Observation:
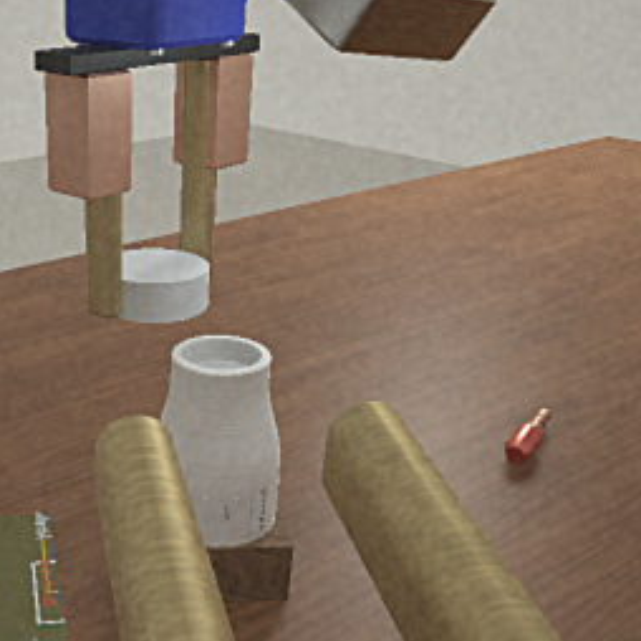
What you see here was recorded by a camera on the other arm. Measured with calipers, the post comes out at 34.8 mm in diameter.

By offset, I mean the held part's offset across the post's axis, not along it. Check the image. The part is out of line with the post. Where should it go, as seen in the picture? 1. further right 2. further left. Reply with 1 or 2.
1
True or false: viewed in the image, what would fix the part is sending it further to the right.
True
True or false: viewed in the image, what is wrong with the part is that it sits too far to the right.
False
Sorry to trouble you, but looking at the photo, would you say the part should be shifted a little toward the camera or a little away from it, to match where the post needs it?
toward
